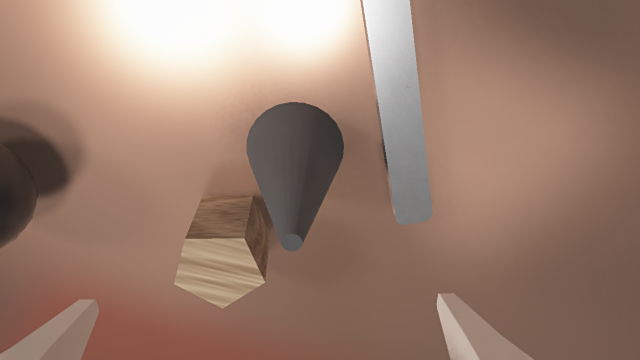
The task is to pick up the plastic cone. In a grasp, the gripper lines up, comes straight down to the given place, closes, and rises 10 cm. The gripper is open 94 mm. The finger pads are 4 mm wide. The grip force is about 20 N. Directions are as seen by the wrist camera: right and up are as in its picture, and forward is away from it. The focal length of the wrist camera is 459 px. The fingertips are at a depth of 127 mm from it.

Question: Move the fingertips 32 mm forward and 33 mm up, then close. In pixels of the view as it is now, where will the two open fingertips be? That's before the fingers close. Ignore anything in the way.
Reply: (141, 182) and (412, 179)

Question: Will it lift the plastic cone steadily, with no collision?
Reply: No.

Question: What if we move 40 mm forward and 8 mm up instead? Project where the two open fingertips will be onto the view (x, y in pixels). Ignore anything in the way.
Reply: (151, 252) and (409, 248)
